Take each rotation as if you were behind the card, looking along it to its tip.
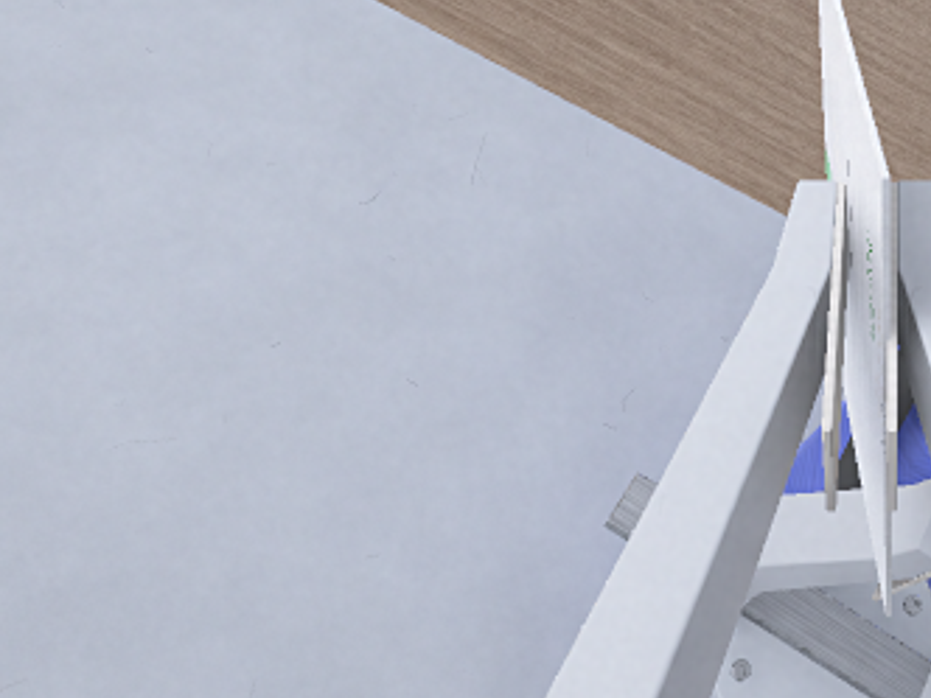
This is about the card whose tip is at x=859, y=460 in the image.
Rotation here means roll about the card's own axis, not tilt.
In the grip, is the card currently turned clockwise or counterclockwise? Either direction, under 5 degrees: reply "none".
Counterclockwise
